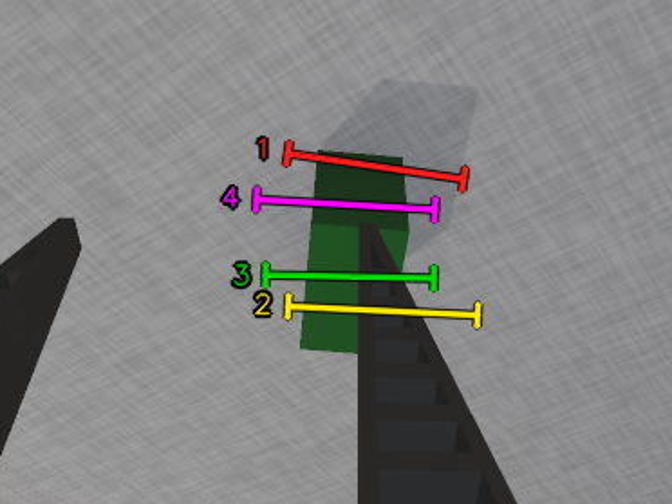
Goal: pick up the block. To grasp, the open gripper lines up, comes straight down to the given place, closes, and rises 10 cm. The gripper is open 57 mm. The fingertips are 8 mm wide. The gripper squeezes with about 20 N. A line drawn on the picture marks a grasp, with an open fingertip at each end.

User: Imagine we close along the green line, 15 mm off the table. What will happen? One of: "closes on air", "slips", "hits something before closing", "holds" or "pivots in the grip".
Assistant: holds
